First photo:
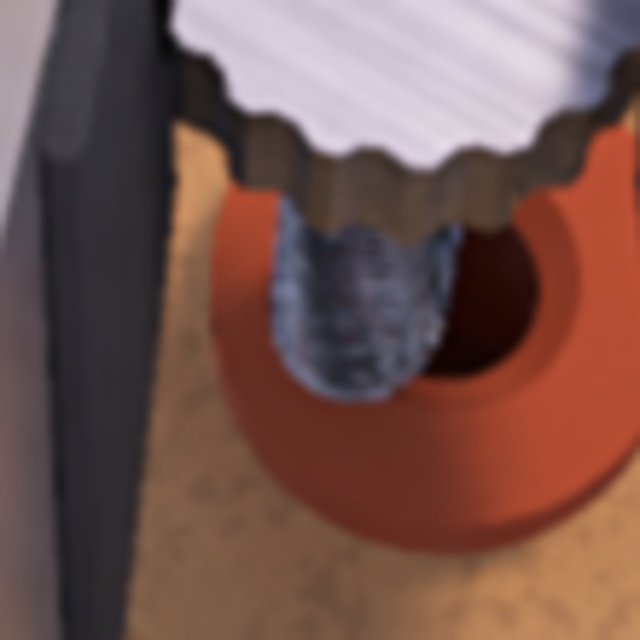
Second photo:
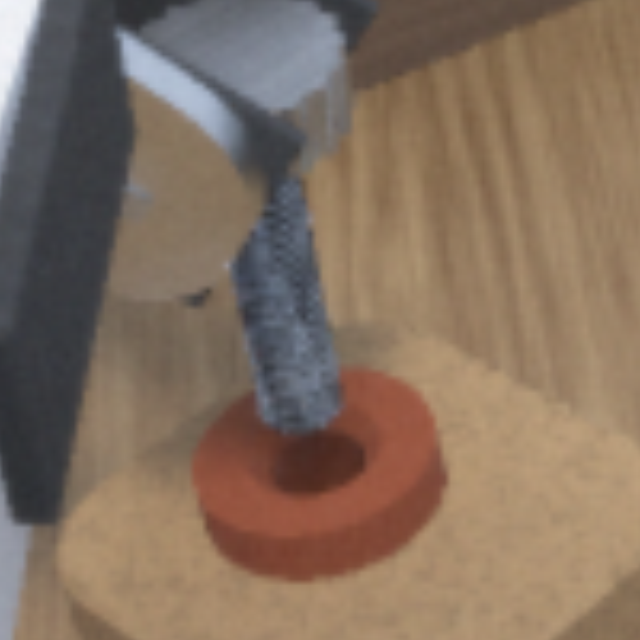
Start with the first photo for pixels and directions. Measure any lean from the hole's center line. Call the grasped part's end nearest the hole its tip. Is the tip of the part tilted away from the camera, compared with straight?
No
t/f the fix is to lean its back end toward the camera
true
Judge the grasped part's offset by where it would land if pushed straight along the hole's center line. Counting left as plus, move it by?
-4.2 mm
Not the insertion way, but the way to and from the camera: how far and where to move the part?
2.9 mm farther from the camera
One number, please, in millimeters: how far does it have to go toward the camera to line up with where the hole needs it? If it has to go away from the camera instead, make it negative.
-2.9 mm
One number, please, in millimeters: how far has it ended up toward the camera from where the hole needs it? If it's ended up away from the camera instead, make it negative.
+2.9 mm
